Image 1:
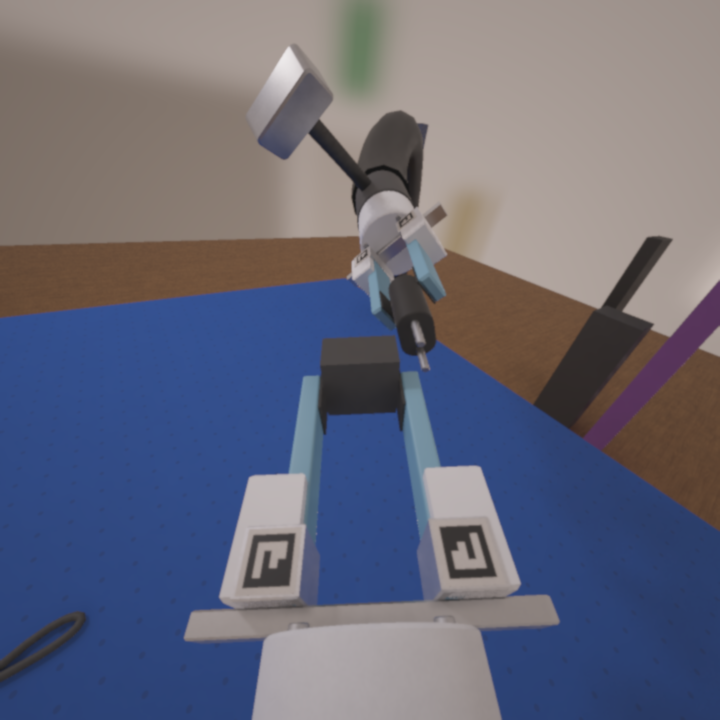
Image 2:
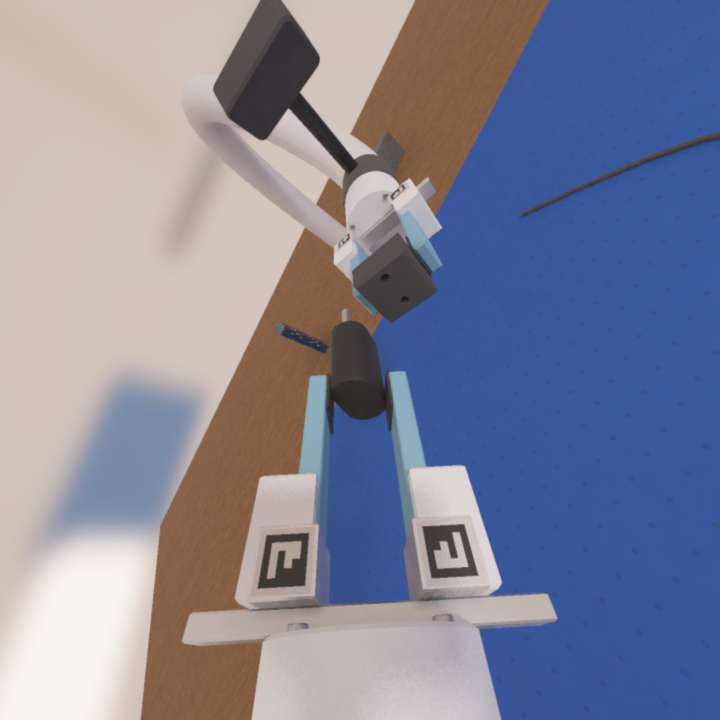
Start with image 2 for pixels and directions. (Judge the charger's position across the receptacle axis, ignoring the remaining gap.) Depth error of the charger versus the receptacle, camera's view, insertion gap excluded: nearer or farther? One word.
farther
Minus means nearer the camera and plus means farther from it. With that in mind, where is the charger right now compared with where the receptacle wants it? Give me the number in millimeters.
+18 mm
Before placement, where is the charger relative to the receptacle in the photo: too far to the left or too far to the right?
It's too far to the left.
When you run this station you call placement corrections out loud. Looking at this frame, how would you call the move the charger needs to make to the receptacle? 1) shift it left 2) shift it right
2
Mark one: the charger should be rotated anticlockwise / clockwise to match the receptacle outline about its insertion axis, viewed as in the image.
anticlockwise
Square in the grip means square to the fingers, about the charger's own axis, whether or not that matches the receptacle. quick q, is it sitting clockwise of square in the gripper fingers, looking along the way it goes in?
no
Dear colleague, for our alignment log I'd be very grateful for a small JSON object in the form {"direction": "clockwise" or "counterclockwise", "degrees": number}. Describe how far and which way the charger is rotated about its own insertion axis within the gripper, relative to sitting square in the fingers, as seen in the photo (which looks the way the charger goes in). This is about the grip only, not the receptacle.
{"direction": "counterclockwise", "degrees": 24.8}
